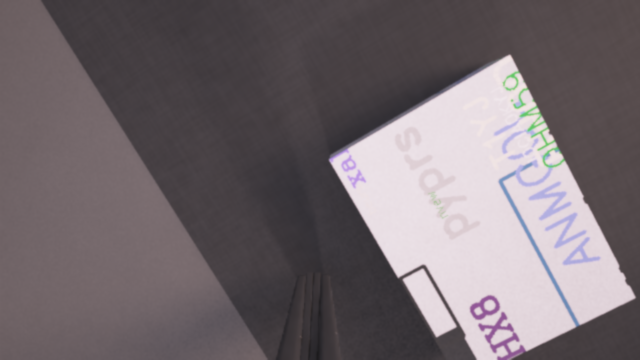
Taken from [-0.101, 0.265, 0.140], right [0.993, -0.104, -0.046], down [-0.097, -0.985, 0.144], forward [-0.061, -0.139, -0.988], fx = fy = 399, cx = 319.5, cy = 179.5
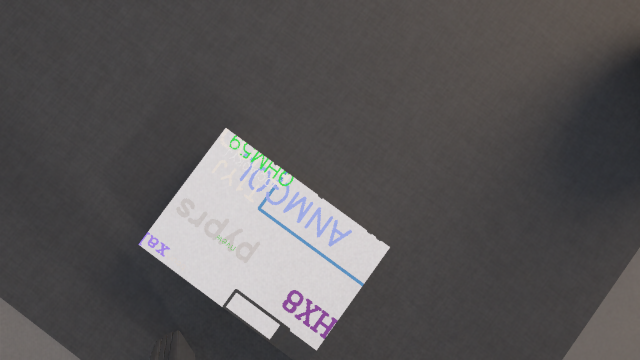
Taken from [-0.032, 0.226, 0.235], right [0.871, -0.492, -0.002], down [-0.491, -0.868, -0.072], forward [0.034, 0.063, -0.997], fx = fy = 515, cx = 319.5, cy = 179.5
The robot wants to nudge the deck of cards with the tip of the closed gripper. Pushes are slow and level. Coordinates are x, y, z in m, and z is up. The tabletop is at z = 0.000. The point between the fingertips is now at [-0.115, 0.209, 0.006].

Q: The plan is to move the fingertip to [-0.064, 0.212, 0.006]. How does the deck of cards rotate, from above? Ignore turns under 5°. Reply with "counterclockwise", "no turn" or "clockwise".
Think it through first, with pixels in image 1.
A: The push goes from [314, 286] to [459, 266].
In image 1, it goes mostly right.
The center of mass is at [474, 222].
The push's line passes below the center of mass.
Pushing right, below the center of mass, turns it counterclockwise.
Answer: counterclockwise

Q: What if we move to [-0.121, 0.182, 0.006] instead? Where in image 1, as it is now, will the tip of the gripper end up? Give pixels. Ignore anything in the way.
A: [304, 356]

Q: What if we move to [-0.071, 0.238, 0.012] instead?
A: [437, 196]
